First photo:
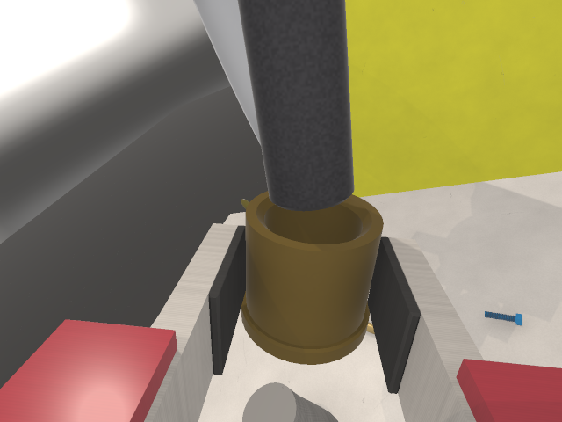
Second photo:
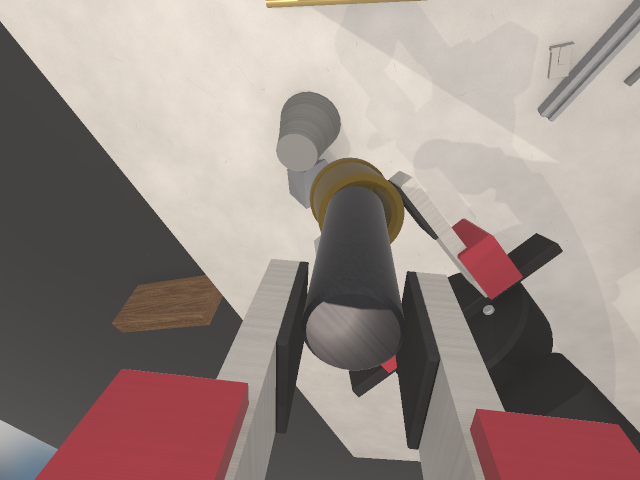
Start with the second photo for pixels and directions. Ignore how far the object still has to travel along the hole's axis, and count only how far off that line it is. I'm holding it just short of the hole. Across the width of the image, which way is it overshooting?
To the left.
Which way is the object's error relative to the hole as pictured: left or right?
Left
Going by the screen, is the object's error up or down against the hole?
The error is up on the screen.
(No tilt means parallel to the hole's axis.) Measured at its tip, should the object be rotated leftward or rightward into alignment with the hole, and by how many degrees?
Leftward, 10°
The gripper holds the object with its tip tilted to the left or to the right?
The tip is tilted to the right.
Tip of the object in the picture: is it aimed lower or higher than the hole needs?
higher
